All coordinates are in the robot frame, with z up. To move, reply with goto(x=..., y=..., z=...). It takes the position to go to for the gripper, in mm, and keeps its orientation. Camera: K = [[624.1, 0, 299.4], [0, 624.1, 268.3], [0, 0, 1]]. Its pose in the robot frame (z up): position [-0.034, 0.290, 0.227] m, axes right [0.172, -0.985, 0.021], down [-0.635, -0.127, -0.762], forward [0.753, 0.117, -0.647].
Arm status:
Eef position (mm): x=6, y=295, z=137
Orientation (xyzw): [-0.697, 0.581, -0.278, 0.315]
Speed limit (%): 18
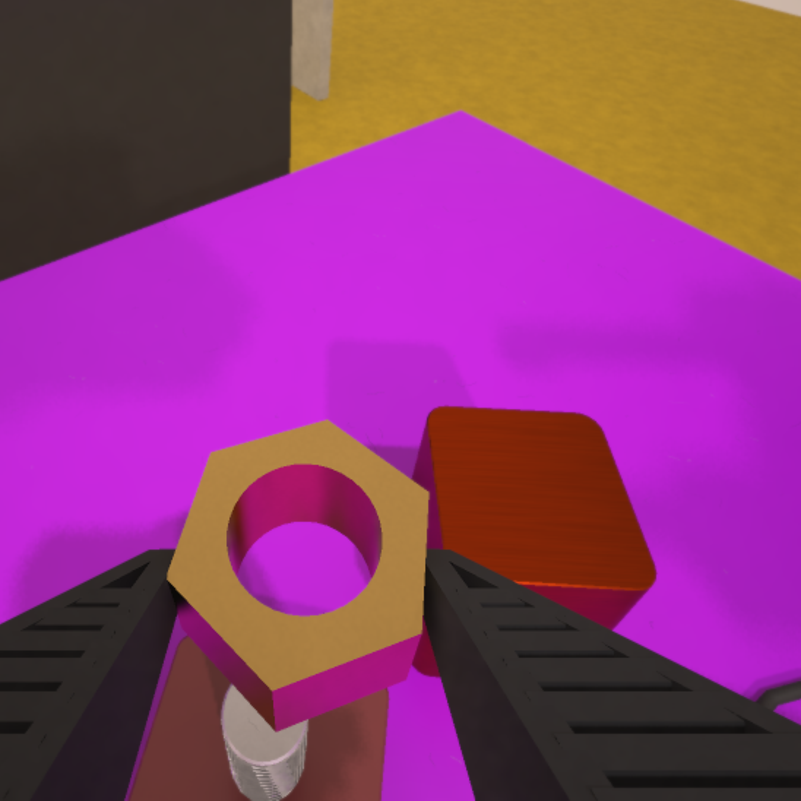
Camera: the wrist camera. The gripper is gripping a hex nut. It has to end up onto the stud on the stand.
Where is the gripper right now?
x=6, y=295, z=137
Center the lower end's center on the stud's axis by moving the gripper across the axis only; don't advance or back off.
goto(x=6, y=302, z=137)
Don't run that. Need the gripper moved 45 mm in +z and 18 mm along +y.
goto(x=6, y=313, z=182)
